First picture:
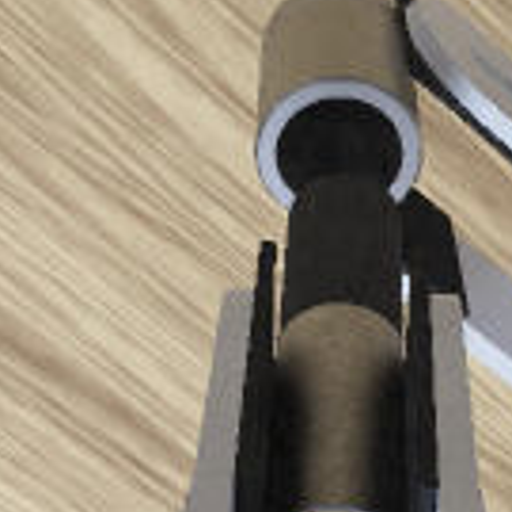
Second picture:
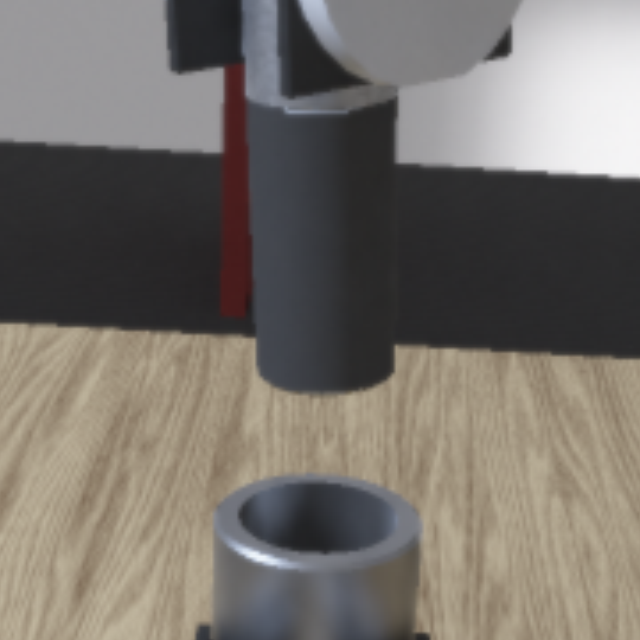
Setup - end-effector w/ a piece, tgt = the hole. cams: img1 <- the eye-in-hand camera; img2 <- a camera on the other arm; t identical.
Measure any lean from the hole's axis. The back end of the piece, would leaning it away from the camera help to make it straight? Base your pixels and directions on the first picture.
No
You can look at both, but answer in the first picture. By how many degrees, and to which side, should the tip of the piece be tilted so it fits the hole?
2° to the left
